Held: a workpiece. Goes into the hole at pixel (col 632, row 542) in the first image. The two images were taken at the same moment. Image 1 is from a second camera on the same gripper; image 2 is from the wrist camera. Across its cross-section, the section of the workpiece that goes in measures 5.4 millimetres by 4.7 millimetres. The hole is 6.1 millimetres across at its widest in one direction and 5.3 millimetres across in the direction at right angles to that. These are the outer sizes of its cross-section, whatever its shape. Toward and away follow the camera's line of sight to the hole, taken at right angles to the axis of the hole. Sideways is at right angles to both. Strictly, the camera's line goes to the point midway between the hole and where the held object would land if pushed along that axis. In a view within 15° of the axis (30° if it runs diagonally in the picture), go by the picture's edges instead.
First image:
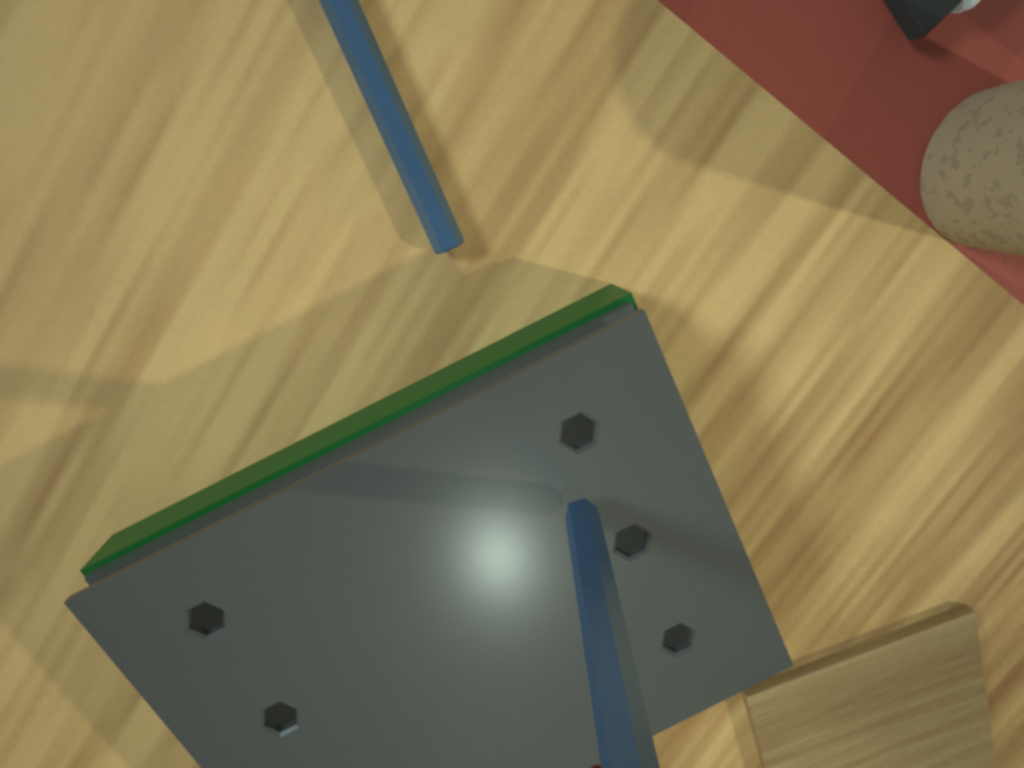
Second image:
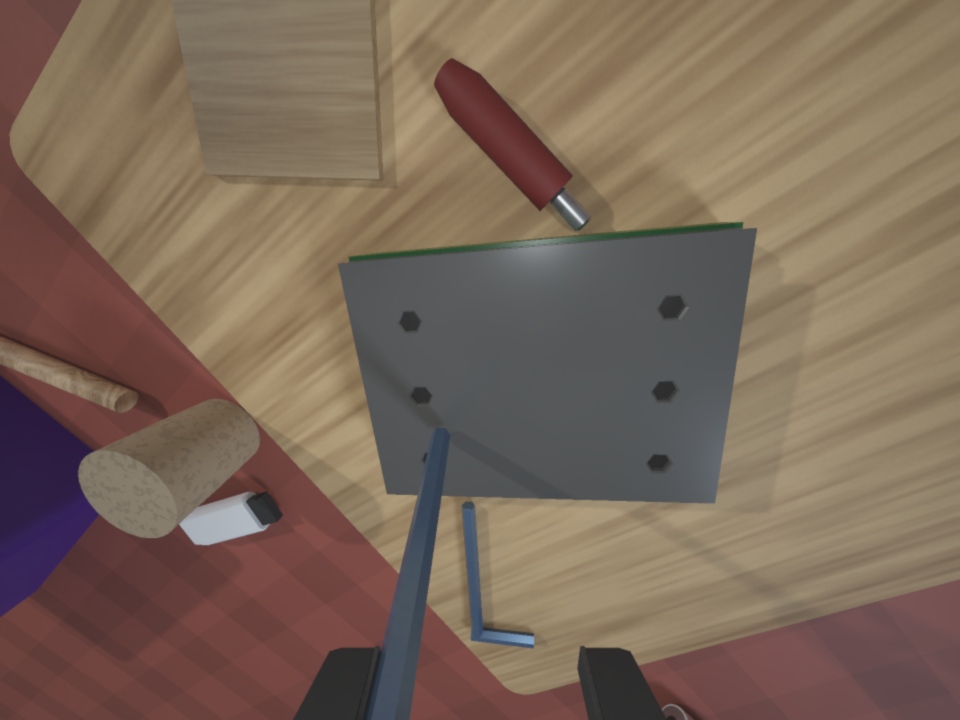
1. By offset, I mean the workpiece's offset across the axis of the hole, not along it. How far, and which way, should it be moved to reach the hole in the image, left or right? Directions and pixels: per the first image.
5 mm right

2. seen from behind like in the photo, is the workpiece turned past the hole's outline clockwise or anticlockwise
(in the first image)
clockwise

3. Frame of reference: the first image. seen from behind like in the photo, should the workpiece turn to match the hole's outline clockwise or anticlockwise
anticlockwise

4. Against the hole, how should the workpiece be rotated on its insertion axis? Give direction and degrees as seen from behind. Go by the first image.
Anticlockwise 5°

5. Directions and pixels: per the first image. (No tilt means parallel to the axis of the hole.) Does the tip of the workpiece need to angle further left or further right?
Further left

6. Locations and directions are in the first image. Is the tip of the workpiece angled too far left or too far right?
Too far right

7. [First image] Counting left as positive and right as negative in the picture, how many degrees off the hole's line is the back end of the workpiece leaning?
8°

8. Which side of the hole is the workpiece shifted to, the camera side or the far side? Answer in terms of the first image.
The camera side, 11 mm.

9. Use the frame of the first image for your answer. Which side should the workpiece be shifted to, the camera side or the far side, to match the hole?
The far side, 11 mm.

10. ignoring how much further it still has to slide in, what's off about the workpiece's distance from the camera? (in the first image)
it's too close
